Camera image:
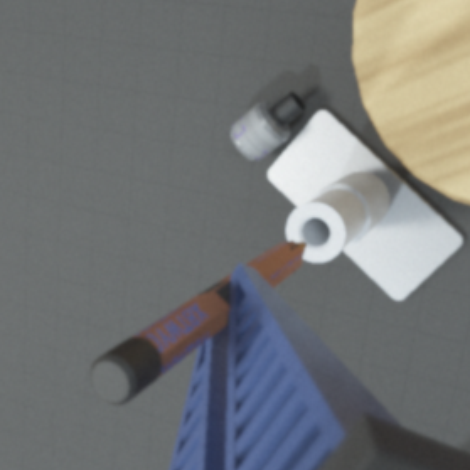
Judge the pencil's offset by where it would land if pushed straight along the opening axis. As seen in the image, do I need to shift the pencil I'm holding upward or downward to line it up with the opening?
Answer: downward
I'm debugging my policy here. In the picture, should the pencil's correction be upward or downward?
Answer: Downward
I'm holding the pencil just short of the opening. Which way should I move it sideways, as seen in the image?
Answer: Left.
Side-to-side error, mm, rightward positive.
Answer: 5.5 mm
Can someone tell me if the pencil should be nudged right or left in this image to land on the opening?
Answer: It should be nudged left.
